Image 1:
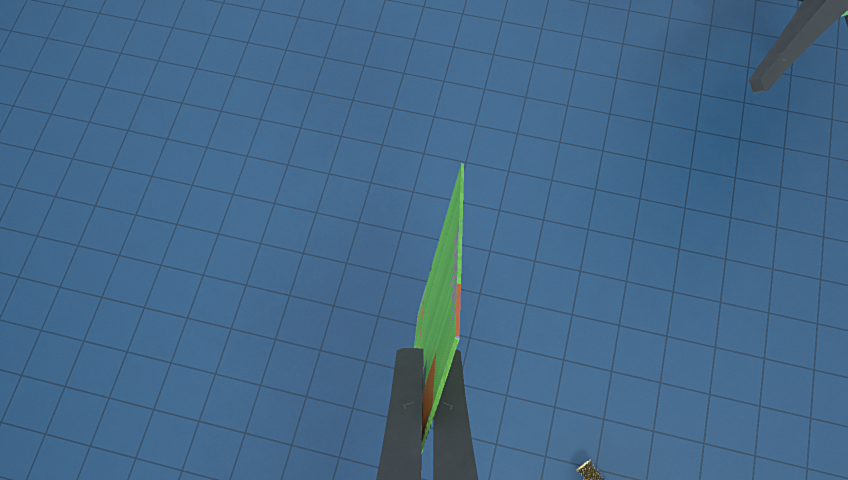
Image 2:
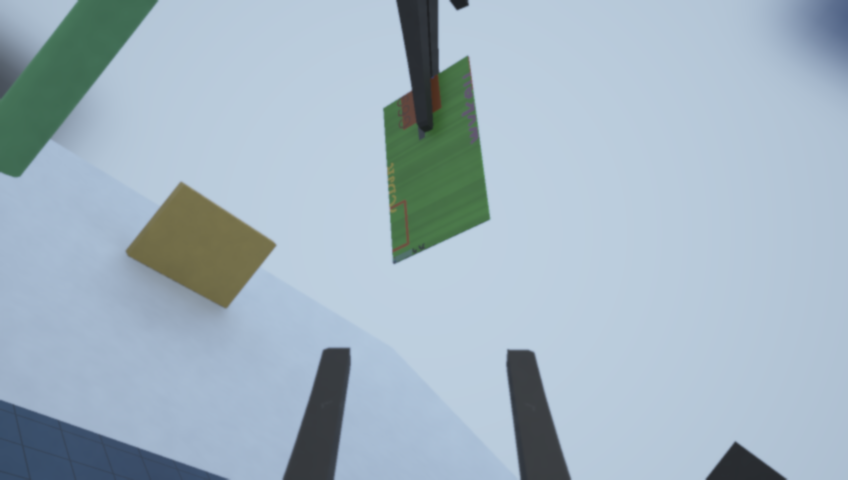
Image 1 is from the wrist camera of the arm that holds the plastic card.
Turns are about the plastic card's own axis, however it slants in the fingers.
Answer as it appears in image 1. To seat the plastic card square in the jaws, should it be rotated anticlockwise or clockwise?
anticlockwise

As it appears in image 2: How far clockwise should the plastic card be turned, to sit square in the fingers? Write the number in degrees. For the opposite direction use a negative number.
13

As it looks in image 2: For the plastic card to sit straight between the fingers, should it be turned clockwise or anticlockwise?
clockwise
